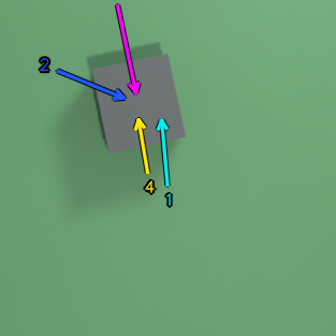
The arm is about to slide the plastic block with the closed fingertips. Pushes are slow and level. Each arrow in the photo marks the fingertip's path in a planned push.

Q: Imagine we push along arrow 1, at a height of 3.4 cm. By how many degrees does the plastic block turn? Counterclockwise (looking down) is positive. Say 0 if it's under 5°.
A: 15
